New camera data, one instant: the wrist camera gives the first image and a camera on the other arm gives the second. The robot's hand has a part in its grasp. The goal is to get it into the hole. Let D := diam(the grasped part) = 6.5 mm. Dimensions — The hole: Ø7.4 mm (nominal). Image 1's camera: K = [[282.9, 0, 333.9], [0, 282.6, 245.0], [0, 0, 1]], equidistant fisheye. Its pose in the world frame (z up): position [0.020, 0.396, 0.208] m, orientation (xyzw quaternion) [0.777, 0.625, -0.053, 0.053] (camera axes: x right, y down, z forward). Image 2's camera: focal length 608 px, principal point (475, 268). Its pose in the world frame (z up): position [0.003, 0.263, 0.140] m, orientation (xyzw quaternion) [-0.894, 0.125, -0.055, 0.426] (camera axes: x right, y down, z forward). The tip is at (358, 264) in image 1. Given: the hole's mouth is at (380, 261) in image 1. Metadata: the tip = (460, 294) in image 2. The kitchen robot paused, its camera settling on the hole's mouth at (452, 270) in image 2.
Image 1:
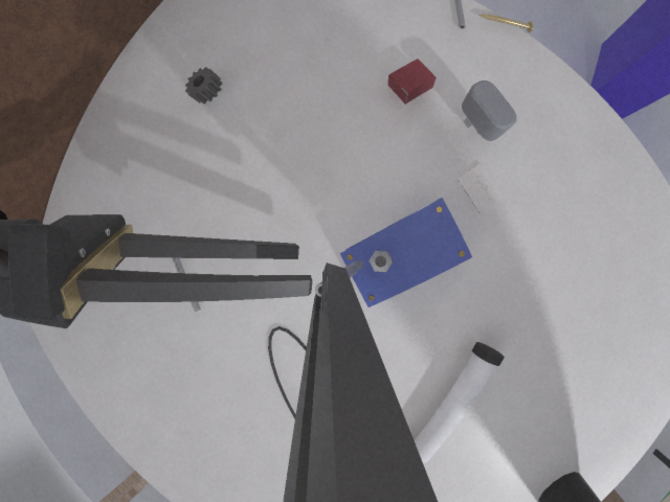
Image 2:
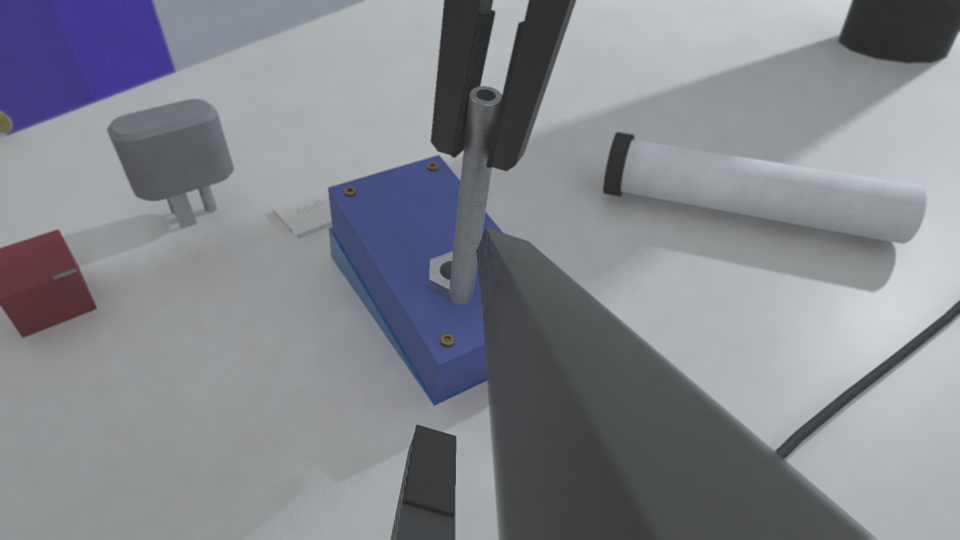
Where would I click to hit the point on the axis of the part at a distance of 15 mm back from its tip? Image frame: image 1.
(351, 269)
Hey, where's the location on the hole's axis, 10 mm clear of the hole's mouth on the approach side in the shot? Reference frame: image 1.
(377, 264)
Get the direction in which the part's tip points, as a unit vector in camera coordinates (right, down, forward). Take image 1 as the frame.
[0.32, -0.11, 0.94]
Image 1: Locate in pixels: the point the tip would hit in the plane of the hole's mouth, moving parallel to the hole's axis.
(360, 263)
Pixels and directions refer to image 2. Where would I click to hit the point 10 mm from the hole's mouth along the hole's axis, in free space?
(454, 246)
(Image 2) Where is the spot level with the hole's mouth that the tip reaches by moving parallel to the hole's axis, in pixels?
(459, 307)
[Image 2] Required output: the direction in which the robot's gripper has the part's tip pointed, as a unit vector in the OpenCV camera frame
[-0.10, 0.65, 0.75]
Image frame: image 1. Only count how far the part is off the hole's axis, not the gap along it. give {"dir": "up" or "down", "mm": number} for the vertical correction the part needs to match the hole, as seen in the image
{"dir": "up", "mm": 1.9}
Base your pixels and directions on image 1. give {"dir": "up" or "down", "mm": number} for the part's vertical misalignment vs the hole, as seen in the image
{"dir": "down", "mm": 1.9}
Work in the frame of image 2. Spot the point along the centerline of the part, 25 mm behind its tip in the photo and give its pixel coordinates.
(469, 228)
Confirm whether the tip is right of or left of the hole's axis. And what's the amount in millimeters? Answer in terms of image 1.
13.3 mm left
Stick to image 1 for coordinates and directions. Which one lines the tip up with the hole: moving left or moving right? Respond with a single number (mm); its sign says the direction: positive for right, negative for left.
13.3
